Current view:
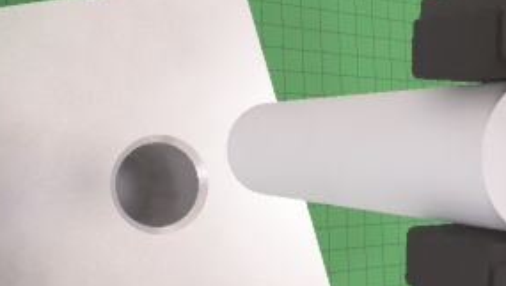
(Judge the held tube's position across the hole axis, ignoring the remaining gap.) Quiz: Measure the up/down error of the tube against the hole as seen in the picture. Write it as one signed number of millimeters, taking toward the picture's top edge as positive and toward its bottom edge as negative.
+5 mm
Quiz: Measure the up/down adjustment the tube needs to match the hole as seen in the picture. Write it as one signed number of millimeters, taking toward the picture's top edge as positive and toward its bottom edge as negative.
-5 mm
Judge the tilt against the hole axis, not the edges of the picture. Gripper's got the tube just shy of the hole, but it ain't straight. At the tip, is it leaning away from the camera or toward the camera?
Away
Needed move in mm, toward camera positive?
1 mm
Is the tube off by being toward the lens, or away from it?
Away from the lens, 1 mm.
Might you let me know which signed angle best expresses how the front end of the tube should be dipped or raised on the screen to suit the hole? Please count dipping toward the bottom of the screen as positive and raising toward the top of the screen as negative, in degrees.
+5°
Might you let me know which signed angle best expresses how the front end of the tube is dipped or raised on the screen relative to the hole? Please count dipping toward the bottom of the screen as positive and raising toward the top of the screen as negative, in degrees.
-5°
